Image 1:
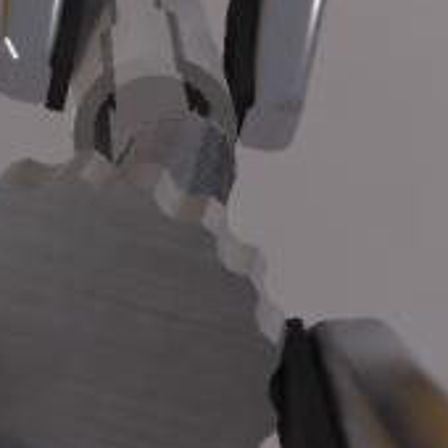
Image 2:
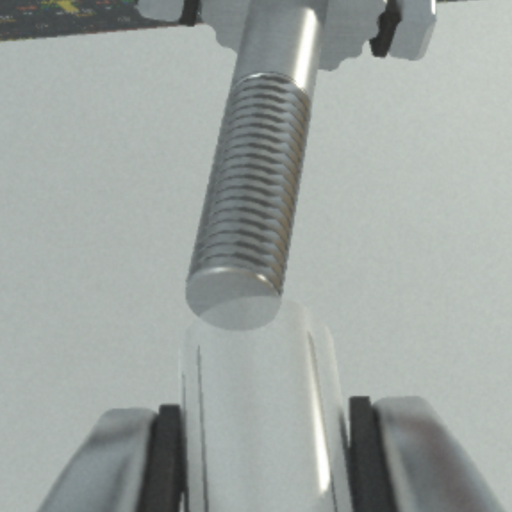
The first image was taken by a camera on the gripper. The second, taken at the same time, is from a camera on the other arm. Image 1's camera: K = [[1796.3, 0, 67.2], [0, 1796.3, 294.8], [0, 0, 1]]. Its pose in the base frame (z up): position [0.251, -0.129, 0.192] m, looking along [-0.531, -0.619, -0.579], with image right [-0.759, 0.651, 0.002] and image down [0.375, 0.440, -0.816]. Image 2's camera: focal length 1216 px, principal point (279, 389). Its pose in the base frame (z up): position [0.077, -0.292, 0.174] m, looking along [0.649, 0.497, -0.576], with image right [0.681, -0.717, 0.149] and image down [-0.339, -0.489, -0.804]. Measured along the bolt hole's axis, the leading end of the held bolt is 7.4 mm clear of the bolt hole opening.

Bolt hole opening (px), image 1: (155, 134)
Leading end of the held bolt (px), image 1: (181, 165)
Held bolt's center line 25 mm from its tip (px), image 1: (143, 238)
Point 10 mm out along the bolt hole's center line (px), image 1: (160, 174)
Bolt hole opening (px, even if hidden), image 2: (256, 353)
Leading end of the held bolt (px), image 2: (231, 302)
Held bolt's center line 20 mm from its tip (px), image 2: (257, 165)
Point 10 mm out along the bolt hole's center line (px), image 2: (249, 284)
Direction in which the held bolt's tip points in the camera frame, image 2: [-0.12, 0.80, -0.59]
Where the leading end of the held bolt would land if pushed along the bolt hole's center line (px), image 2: (235, 354)
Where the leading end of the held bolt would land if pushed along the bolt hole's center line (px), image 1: (176, 136)

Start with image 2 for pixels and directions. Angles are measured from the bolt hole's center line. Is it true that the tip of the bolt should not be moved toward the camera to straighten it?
No

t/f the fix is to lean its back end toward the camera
false

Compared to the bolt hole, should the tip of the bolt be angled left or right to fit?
Right.

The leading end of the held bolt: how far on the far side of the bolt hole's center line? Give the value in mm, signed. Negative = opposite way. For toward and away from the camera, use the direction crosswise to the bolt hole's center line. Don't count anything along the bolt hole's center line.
-0.2

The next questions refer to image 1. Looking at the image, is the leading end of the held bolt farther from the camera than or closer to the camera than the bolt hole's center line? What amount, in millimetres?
0.6 mm farther
